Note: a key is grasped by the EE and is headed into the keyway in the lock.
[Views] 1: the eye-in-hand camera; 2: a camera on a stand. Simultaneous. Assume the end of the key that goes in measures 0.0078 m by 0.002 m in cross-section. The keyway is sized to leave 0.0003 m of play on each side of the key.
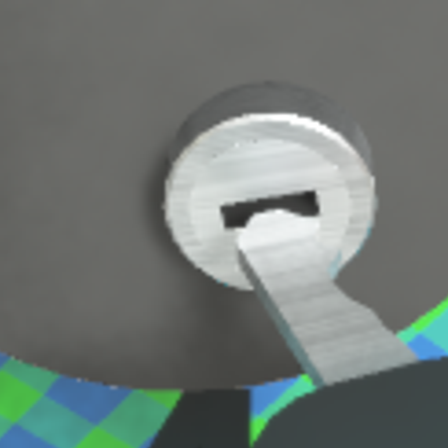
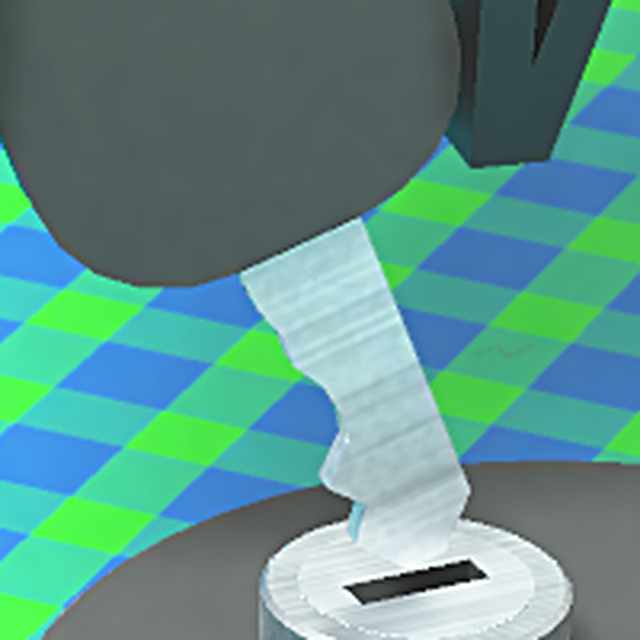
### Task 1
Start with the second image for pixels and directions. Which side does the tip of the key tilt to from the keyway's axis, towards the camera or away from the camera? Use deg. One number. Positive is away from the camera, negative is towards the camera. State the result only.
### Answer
5

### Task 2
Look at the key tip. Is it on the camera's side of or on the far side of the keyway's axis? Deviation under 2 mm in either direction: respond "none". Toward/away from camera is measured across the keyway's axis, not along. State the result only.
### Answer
none

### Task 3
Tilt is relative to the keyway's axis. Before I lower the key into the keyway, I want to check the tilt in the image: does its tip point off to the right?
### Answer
Yes

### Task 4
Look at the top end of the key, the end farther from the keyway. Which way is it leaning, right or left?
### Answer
Left

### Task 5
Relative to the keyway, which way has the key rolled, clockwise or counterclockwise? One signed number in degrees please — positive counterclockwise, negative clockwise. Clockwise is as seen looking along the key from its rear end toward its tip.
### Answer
-11

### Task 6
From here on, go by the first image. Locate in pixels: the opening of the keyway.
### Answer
(270, 209)

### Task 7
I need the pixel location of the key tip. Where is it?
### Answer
(267, 221)

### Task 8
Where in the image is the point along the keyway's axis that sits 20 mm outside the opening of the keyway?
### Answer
(268, 355)

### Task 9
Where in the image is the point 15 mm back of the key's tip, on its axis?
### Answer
(336, 326)

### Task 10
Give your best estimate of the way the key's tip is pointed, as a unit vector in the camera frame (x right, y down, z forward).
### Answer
[-0.37, -0.62, 0.69]

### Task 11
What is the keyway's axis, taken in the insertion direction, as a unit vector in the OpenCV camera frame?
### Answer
[0.00, -0.64, 0.77]

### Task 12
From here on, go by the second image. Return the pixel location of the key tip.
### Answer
(421, 553)

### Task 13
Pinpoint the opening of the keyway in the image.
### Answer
(416, 582)

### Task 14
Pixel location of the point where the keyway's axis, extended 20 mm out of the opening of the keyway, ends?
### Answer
(428, 272)

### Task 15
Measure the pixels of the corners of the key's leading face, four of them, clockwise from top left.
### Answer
(398, 554), (434, 537), (444, 552), (408, 569)

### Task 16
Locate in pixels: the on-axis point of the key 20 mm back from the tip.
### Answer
(307, 272)

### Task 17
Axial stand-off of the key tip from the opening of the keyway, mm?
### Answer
2 mm

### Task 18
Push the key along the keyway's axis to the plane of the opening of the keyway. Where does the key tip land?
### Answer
(420, 582)

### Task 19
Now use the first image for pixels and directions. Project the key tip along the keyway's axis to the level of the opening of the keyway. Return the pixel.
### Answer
(267, 209)
